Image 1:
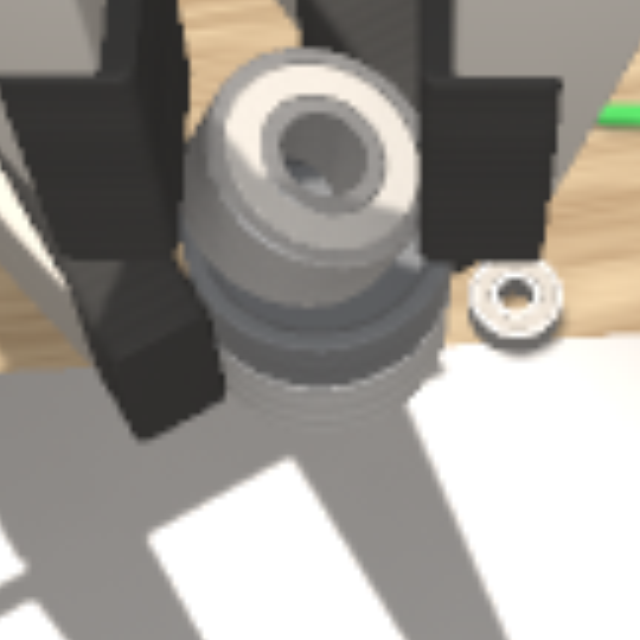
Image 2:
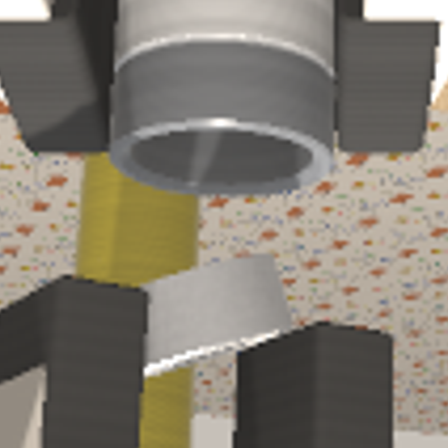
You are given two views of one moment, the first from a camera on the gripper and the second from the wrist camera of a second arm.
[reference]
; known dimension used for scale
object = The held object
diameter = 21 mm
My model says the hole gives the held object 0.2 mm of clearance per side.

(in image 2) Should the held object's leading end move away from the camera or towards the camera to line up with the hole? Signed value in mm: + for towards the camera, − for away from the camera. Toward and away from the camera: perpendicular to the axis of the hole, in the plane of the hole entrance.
3
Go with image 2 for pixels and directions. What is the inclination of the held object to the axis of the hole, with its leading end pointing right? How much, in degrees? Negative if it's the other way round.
-19
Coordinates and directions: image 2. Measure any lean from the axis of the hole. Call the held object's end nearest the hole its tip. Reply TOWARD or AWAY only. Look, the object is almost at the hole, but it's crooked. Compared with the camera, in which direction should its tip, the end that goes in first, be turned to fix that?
AWAY
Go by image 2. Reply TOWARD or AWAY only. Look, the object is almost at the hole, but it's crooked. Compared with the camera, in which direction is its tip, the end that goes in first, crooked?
TOWARD
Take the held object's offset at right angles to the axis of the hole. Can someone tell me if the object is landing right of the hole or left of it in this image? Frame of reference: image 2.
It's landing left of it.
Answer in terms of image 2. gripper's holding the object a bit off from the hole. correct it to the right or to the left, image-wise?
to the right
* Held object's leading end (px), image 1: (291, 197)
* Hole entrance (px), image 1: (318, 221)
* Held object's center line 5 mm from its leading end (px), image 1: (309, 173)
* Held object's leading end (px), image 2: (185, 281)
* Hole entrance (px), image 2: (221, 163)
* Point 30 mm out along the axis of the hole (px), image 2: (211, 424)
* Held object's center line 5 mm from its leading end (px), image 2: (197, 323)
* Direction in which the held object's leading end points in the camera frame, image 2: [-0.30, -0.93, 0.20]
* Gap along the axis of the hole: 13 mm
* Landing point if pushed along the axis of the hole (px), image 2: (190, 170)
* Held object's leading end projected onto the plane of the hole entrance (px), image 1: (296, 260)
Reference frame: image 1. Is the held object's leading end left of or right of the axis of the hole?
Left
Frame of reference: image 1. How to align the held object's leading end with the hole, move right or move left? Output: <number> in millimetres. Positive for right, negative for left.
2
